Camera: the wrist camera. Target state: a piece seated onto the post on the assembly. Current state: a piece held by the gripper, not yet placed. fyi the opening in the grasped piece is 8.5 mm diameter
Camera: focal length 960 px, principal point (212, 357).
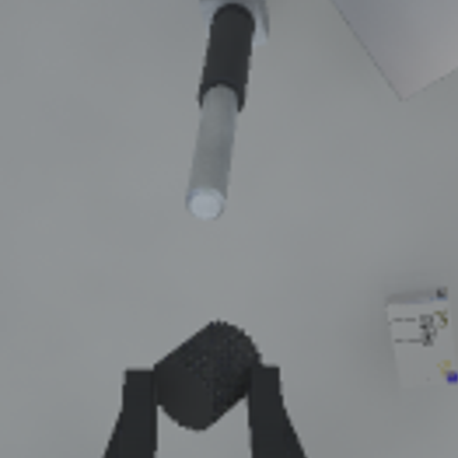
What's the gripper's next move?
Swing the piece's tail end 33° to the right and 3° away from the viewer, pivoting on its leading end. Shift the piece 8.7 mm to the left and 8.9 mm toward the viewer. Then slide it straight on.
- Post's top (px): (204, 206)
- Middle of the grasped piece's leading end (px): (231, 355)
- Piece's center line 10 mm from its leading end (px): (198, 383)
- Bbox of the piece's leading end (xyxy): [202, 323, 261, 387]
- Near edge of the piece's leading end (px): (236, 328)
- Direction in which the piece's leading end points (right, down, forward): [0.60, -0.48, 0.64]
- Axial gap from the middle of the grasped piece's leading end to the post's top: 32.4 mm
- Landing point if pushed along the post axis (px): (242, 247)
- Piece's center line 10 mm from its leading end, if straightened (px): (227, 395)
